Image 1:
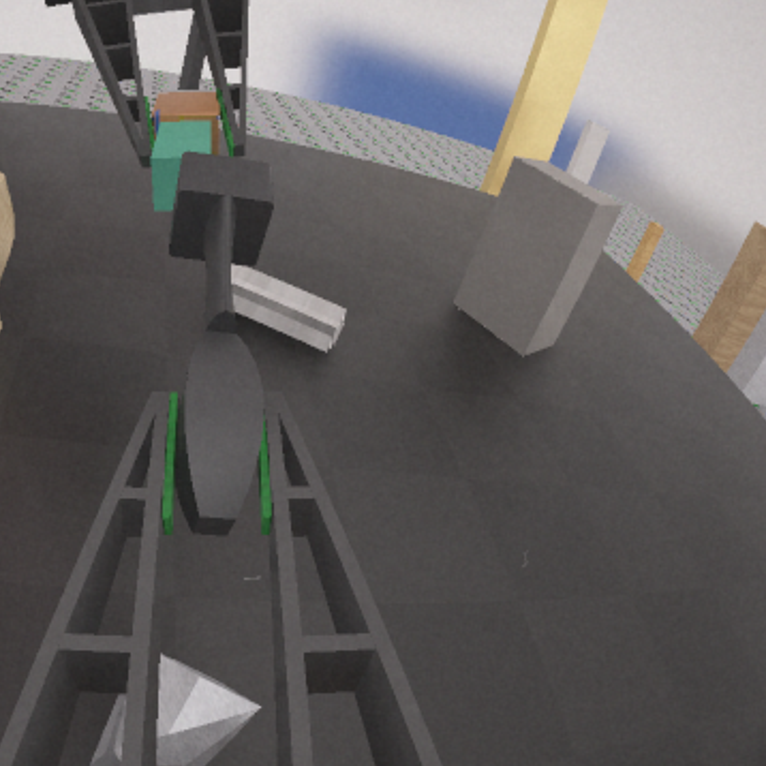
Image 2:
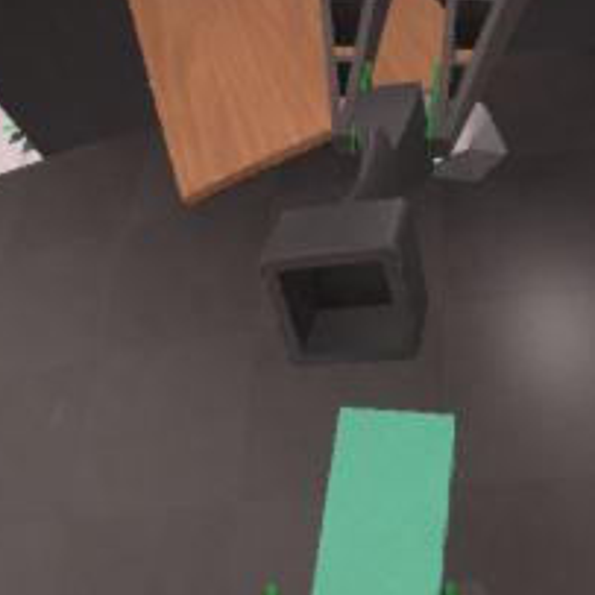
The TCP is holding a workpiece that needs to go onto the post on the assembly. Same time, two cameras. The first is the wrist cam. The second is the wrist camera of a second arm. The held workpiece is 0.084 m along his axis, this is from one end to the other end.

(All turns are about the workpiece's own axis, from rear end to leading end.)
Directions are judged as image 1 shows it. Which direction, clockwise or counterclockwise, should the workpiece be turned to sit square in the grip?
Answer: Counterclockwise

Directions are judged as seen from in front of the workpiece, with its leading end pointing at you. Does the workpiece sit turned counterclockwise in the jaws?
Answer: Yes

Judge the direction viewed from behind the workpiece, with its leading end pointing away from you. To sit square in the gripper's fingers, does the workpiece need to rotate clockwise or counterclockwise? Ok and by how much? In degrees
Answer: Counterclockwise, 10°
